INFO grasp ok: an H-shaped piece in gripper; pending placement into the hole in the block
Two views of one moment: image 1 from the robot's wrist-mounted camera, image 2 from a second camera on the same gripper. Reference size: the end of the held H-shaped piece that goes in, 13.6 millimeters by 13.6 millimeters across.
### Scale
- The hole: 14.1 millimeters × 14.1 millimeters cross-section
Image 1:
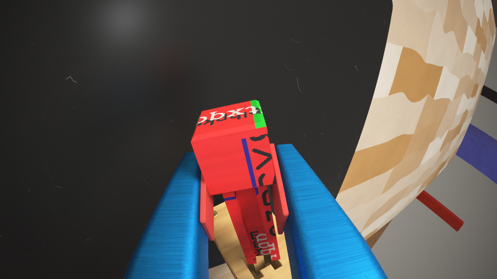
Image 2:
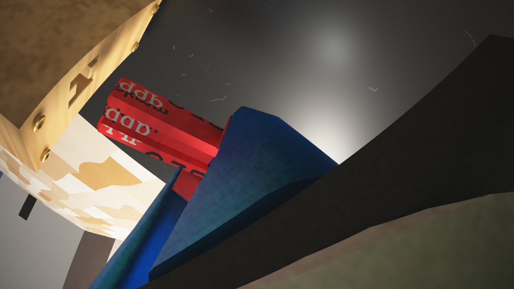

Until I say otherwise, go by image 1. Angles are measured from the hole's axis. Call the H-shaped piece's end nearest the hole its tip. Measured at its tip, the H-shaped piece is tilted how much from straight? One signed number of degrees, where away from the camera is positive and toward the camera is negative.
-8°
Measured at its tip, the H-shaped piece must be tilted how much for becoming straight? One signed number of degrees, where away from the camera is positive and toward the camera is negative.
+8°
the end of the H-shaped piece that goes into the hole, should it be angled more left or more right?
left
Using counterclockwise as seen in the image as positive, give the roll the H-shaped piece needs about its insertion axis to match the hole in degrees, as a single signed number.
24
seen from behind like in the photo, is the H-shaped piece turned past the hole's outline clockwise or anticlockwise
clockwise
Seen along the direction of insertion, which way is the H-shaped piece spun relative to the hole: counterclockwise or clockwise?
It's spun clockwise.
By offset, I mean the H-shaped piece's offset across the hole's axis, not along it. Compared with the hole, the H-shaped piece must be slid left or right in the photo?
Left
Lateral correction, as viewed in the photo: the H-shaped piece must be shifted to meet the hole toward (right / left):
Left
